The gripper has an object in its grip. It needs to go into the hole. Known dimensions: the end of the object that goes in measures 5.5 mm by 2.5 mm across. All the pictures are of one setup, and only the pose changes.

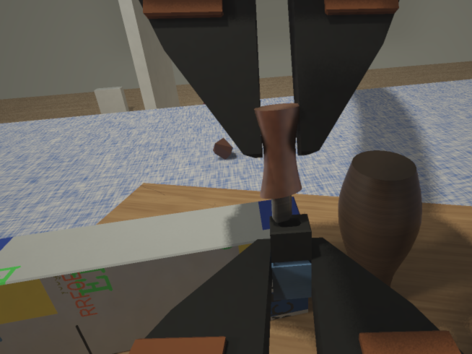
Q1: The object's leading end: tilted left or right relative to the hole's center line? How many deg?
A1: 0°

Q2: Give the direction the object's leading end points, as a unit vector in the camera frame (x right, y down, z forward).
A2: [0.02, 0.94, 0.34]

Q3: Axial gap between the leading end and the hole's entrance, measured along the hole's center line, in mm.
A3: 0.9 mm

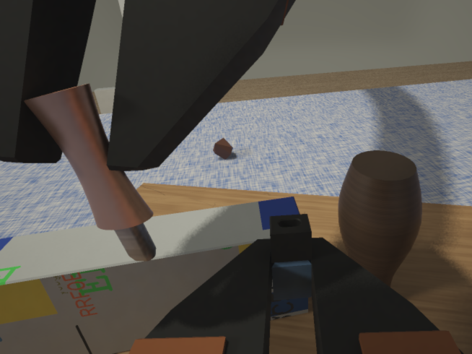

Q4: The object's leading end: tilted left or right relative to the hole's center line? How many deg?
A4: right, 12°

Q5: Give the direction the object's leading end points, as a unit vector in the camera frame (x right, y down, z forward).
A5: [0.24, 0.91, 0.35]

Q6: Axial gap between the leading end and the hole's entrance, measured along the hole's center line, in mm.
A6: 10.3 mm

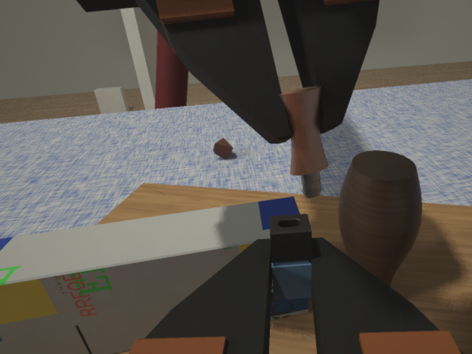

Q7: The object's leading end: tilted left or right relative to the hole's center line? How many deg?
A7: right, 6°

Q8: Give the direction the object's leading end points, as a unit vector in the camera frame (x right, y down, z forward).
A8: [0.13, 0.94, 0.32]

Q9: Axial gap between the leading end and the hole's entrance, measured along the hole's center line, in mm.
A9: 3.2 mm

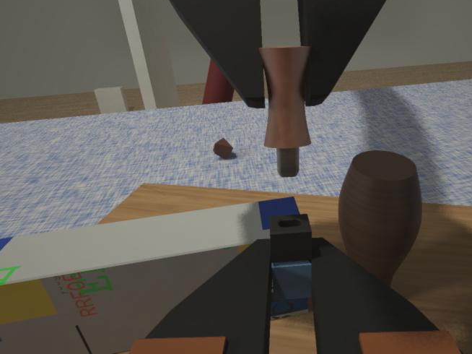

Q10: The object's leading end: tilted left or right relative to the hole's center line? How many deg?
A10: 0°

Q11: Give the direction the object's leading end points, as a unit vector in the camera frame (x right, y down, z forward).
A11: [0.02, 0.94, 0.34]

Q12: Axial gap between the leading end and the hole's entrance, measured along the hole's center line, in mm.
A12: 13.9 mm

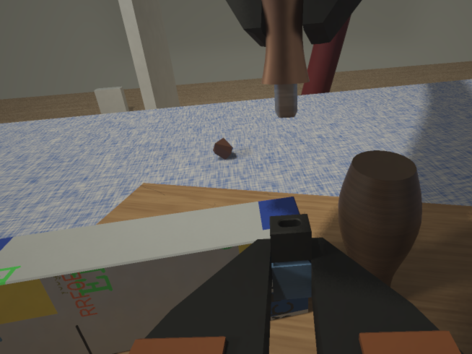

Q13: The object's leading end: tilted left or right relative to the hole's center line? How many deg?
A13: 0°

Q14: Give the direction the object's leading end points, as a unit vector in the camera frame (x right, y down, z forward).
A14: [0.02, 0.94, 0.34]

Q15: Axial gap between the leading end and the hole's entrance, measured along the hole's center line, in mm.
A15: 27.9 mm

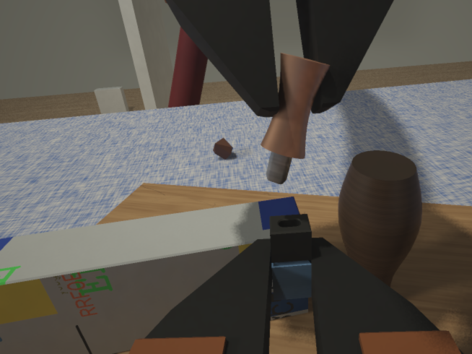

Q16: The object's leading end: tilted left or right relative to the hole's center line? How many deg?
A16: left, 15°

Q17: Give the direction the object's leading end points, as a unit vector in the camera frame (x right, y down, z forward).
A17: [-0.23, 0.92, 0.31]

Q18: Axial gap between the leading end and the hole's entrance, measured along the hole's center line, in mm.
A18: 12.3 mm

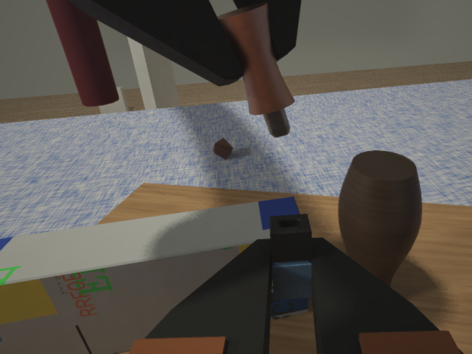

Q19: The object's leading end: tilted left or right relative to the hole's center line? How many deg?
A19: right, 14°

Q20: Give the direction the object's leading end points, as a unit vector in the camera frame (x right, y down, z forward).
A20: [0.25, 0.78, 0.57]

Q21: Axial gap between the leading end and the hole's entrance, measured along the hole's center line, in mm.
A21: 22.9 mm

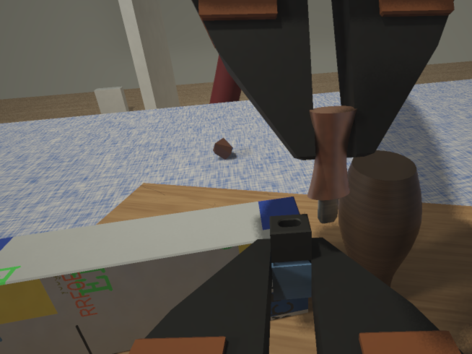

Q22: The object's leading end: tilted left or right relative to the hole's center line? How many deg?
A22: left, 1°

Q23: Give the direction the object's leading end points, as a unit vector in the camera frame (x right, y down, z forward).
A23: [0.00, 0.93, 0.37]

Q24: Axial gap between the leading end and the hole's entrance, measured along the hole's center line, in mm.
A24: 0.2 mm
